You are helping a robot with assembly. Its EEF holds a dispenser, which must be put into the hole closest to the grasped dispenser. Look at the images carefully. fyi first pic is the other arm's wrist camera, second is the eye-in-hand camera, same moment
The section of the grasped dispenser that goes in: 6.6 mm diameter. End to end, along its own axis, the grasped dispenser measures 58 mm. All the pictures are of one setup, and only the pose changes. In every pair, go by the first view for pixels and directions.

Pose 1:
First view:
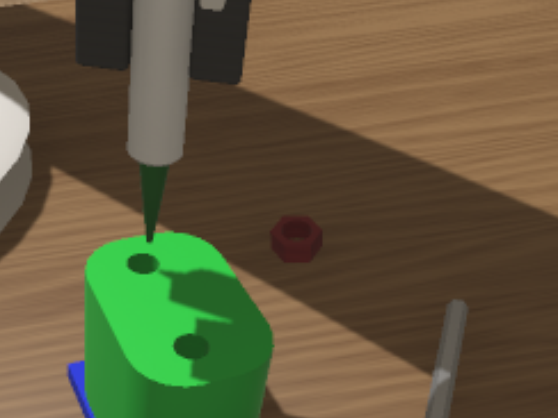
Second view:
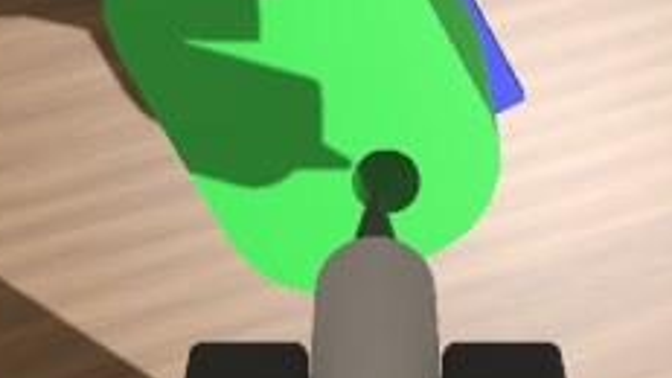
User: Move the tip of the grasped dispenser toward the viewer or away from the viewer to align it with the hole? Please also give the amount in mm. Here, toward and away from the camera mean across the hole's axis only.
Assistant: 1.0 mm away
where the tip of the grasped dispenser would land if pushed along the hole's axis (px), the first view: (147, 266)
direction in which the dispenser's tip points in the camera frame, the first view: [-0.11, 0.79, 0.60]
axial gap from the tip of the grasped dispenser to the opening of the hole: 6.9 mm

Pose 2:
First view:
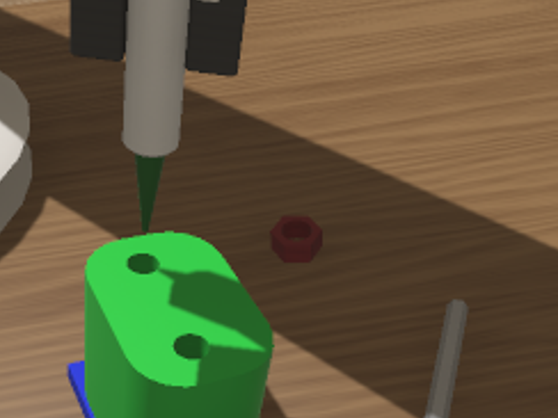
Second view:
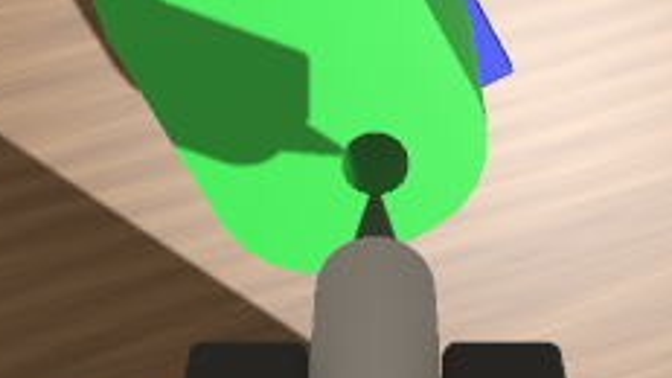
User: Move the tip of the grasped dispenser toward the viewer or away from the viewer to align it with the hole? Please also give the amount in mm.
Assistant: 0.0 mm
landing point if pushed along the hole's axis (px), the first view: (143, 263)
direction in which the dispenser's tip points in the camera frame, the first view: [-0.12, 0.77, 0.63]
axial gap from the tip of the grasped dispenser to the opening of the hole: 9.1 mm

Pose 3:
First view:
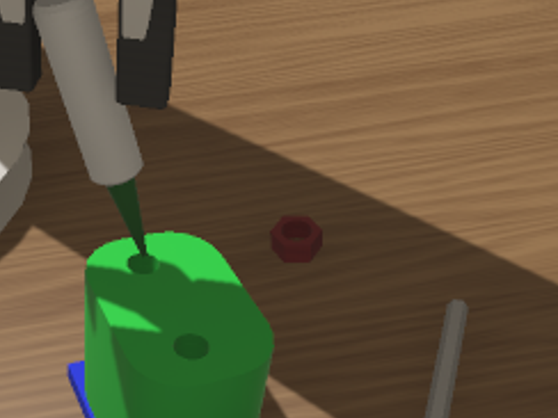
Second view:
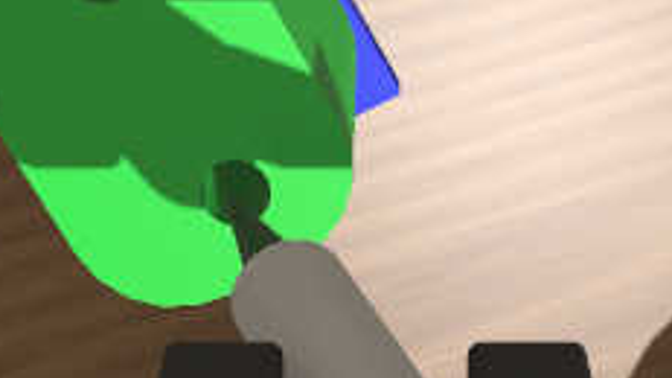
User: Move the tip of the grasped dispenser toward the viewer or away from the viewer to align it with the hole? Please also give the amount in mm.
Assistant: 0.0 mm
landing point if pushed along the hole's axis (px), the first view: (143, 263)
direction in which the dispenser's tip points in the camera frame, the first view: [0.19, 0.77, 0.61]
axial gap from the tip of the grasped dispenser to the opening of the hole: 2.4 mm

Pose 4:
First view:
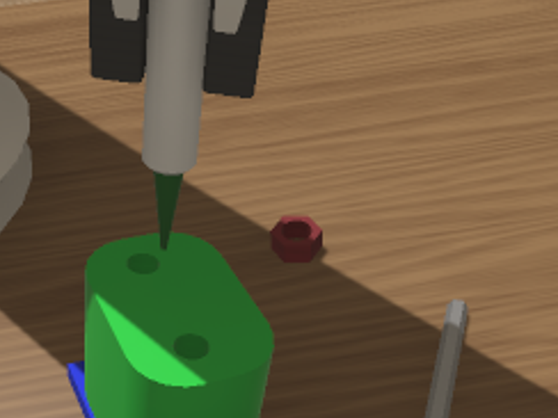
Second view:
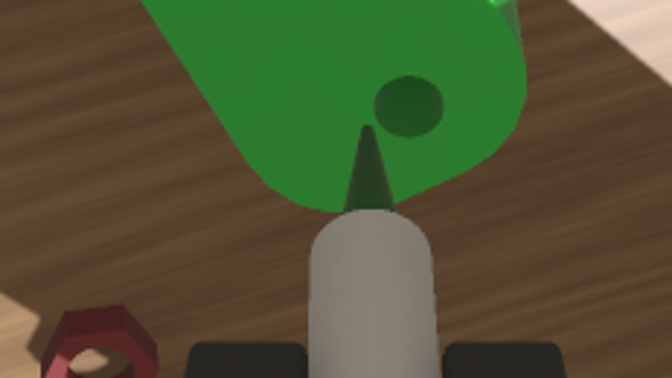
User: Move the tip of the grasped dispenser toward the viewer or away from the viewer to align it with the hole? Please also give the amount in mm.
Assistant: 0.4 mm away
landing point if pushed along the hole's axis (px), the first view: (162, 266)
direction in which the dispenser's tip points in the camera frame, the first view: [-0.10, 0.79, 0.60]
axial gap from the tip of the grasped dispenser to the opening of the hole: 4.9 mm

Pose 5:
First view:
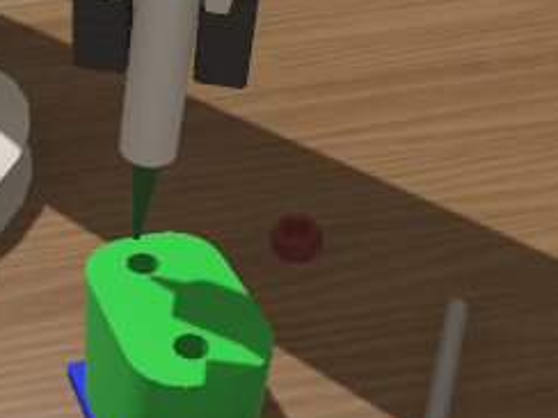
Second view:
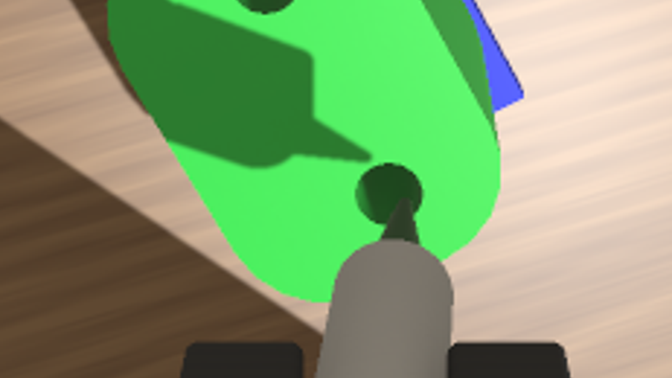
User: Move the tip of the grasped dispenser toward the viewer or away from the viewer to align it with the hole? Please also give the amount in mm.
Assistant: 2.6 mm away
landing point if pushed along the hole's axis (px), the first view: (134, 270)
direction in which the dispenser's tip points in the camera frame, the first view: [-0.18, 0.74, 0.64]
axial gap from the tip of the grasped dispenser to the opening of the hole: 8.8 mm
